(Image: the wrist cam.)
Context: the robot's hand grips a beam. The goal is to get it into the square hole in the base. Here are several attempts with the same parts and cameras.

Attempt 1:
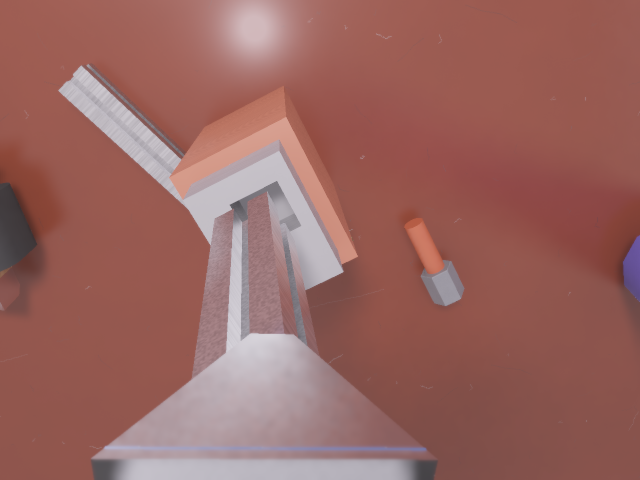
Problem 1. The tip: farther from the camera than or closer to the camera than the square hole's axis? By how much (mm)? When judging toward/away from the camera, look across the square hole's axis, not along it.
closer, 4 mm

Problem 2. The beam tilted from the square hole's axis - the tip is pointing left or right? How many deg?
left, 3 degrees

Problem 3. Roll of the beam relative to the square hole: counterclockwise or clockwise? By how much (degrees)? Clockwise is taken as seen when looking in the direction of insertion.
0 degrees

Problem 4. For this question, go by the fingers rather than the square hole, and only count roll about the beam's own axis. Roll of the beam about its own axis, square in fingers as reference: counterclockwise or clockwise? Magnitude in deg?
counterclockwise, 29 degrees

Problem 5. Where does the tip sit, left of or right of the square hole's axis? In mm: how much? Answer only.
left, 3 mm

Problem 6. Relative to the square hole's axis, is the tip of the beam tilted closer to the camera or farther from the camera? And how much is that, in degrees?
closer, 1 degree
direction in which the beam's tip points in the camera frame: [-0.12, -0.37, 0.92]

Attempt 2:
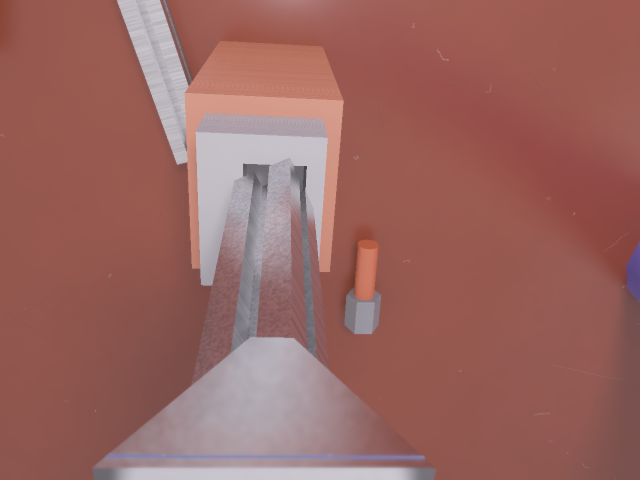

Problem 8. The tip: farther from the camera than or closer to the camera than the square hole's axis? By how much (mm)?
0 mm

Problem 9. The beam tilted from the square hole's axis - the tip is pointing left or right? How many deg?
0 degrees

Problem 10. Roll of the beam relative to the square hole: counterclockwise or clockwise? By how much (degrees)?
counterclockwise, 26 degrees

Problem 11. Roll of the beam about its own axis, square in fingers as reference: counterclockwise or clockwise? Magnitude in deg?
counterclockwise, 26 degrees

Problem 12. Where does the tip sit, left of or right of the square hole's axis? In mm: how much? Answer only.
0 mm

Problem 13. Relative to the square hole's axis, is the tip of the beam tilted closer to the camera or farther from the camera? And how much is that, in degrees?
closer, 2 degrees
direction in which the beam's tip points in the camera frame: [-0.05, -0.47, 0.88]

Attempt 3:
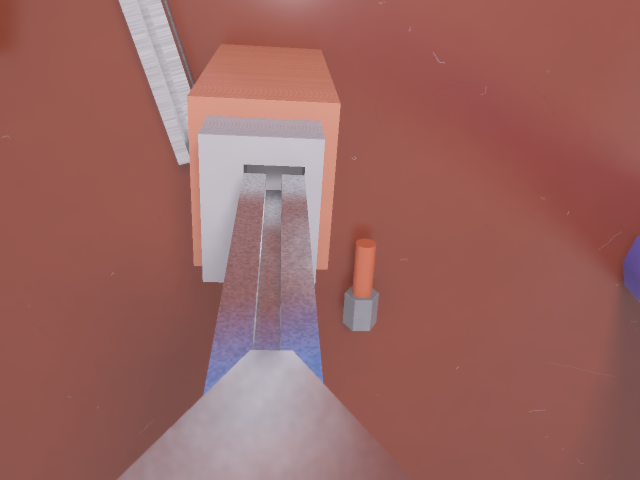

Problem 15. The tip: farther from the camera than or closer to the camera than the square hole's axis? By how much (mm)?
0 mm

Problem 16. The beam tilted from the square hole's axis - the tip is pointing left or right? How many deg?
0 degrees

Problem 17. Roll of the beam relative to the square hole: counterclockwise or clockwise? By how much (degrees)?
0 degrees

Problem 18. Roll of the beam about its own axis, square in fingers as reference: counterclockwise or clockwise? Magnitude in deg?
0 degrees

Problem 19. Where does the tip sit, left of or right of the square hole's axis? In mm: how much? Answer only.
0 mm

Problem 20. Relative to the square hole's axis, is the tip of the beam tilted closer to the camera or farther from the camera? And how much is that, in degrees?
0 degrees
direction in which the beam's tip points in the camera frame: [-0.05, -0.45, 0.89]

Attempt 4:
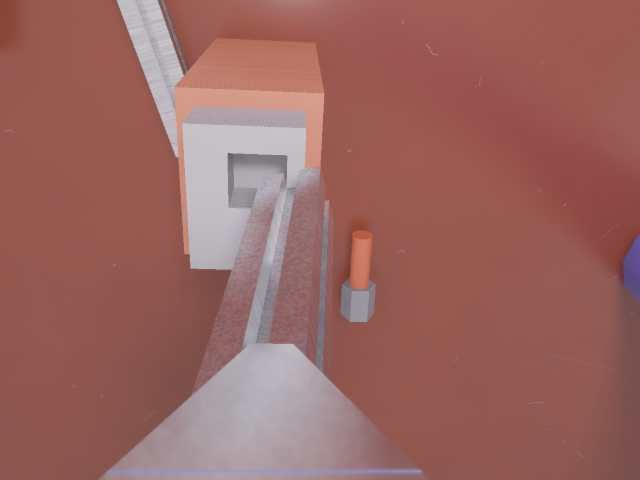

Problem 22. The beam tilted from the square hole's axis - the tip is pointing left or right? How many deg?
right, 4 degrees

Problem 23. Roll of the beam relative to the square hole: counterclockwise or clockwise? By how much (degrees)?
counterclockwise, 16 degrees

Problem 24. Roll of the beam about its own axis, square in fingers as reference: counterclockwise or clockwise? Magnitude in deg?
counterclockwise, 16 degrees

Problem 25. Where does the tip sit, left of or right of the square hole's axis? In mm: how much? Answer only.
right, 14 mm

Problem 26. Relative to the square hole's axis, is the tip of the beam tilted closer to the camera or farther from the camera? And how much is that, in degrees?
closer, 1 degree
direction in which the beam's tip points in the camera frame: [0.03, -0.46, 0.89]
